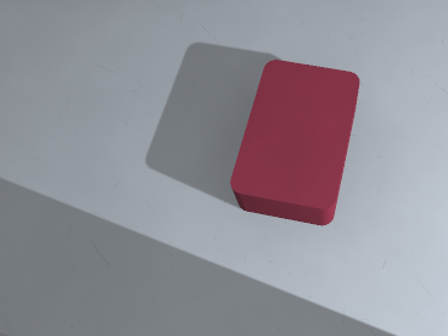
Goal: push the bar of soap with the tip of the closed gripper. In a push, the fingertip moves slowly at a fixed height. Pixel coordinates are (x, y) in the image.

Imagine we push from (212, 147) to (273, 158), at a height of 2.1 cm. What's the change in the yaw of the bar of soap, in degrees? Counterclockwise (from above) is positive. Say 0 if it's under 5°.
19
